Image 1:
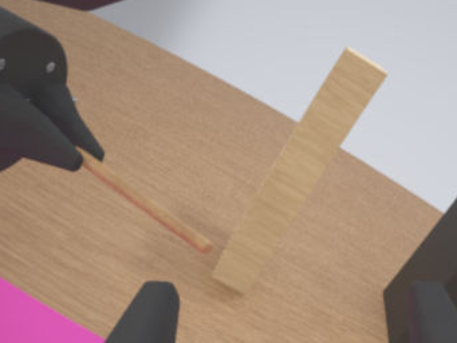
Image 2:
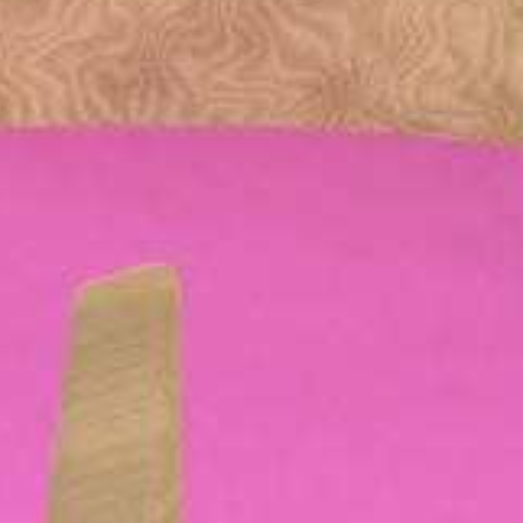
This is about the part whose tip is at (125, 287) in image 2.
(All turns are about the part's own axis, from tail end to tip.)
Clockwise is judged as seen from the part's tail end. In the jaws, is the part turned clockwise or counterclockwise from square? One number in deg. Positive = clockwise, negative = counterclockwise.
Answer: -19
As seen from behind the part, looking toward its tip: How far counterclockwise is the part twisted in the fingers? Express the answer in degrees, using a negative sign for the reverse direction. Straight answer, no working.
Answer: 19
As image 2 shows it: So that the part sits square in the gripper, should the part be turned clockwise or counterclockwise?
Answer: Clockwise
